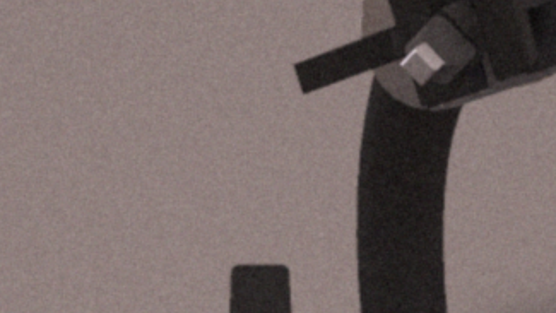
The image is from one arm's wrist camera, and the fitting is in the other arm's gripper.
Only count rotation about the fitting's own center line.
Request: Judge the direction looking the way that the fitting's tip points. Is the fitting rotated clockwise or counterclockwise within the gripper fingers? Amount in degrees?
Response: Clockwise, 27°
